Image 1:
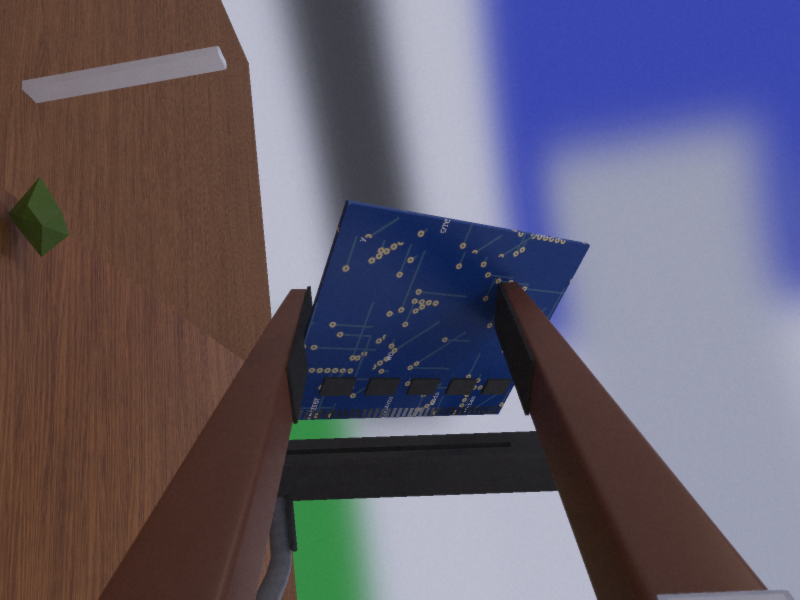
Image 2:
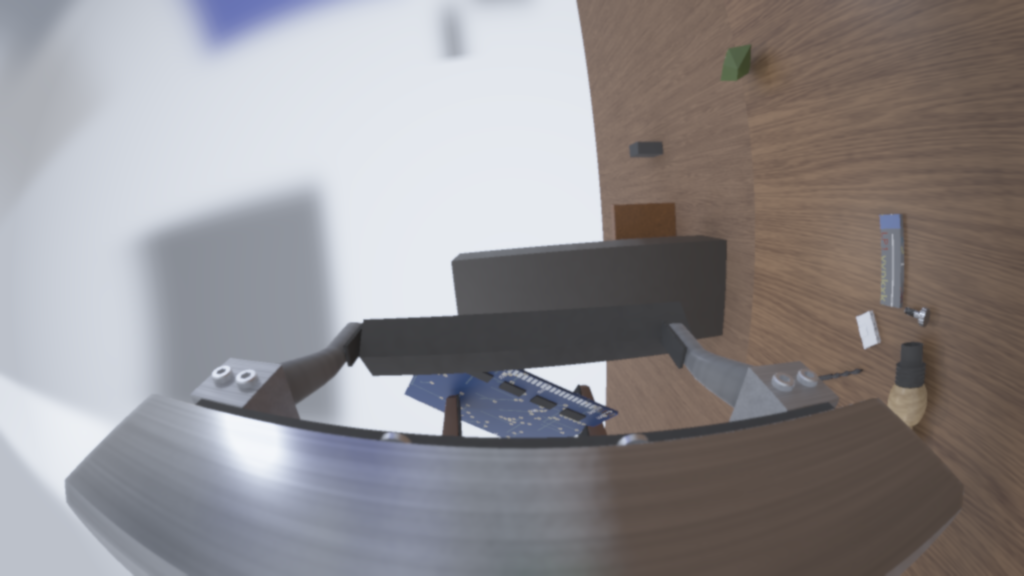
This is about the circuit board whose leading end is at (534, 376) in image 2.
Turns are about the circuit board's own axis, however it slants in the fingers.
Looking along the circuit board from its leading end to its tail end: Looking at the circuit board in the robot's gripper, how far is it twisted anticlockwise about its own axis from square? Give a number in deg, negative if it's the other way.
-22
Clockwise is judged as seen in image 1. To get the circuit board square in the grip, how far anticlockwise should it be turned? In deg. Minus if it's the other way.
-22
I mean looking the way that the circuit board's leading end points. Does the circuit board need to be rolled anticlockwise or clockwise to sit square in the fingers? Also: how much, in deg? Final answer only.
Clockwise, 22 degrees
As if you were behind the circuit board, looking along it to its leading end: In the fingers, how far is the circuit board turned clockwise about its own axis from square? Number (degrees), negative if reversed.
-22
